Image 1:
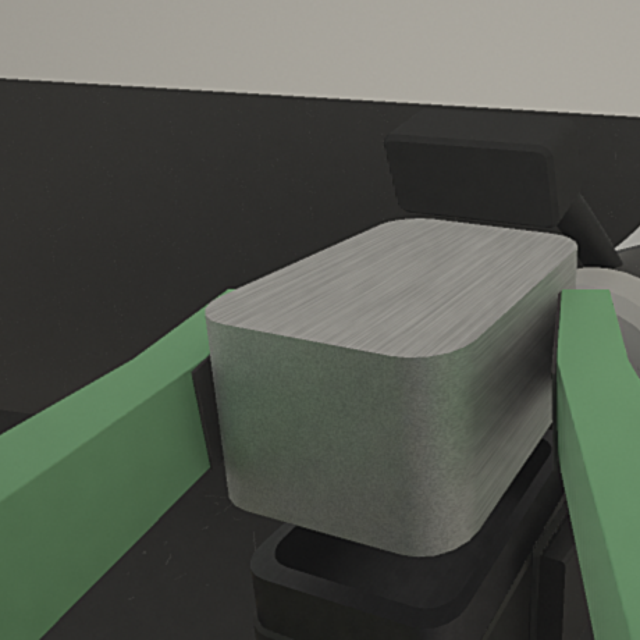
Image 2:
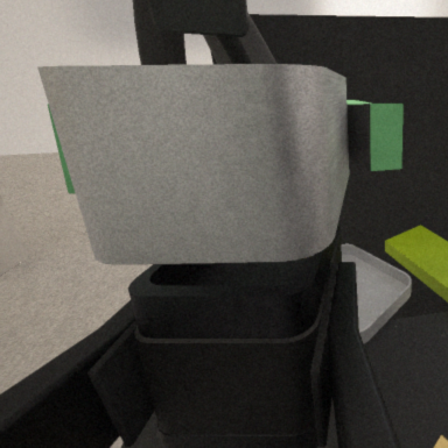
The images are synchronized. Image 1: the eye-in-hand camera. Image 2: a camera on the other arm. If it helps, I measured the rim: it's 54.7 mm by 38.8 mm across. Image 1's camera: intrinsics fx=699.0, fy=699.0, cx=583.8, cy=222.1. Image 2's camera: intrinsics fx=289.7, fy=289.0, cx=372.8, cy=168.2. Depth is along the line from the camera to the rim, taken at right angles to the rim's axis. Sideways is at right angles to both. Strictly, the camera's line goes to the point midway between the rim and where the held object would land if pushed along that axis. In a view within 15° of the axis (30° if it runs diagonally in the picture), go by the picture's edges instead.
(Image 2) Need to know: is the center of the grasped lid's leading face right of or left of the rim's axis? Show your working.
Leading end at (261, 199), rim at (261, 231)
Gap along the axis ≈ 11.2 mm
Pushed straight on, it lands at (265, 237)
Its miss has a component of 3.3 px right
Scale that way ≈ 3.81 px/mm
Offset = 3.3 / 3.81 = 0.9 mm
Answer: Right

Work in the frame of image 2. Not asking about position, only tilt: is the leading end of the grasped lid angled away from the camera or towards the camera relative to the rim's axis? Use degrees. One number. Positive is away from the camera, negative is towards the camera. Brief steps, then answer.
If it were straight, the grasped lid would be seen about 70° from end-on
It's seen about 70° from end-on
Its rear end leans 70 - 70 = 0°
Answer: 0

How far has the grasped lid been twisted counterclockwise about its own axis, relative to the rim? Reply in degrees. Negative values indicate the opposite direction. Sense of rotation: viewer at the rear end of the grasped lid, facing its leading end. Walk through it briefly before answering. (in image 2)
Across its leading end, its midline runs from (179, 200) to (344, 198)
Matched to the rim, that would run from (180, 200) to (343, 198)
So it's rolled about 1° counterclockwise
Answer: 1

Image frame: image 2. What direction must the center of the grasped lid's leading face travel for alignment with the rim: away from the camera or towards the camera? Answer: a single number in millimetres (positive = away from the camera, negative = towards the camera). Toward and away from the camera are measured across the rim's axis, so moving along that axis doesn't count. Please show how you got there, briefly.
Image 2: leading end at (261, 199), rim at (261, 231)
Image 1: leading end at (424, 428), rim at (428, 492)
Let g be the gap along the axis, d the offset away from image 2's camera, and s the offset to the right in image 2
s ≈ 0.9 mm
In image 2 it looks 8.4 mm out along the axis: 0.9 g + 0.43 d = 8.4
In image 1 it looks 11.4 mm out along the axis: 0.8 g - 0.59 d + 0.11 s = 11.4
Solving: g = 11.2 mm, d = -3.9 mm
Answer: 3.9

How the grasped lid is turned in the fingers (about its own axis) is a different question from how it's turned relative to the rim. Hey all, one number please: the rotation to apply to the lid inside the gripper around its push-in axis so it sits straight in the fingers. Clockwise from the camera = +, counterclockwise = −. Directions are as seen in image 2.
-18°

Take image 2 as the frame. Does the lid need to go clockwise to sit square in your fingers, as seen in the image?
No
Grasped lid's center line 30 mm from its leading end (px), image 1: (418, 279)
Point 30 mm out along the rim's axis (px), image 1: (420, 347)
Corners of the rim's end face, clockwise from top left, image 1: (233, 569), (416, 402), (574, 434), (447, 638)
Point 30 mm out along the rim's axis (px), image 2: (250, 127)
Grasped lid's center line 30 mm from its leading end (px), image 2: (247, 83)
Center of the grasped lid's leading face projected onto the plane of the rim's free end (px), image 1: (427, 479)
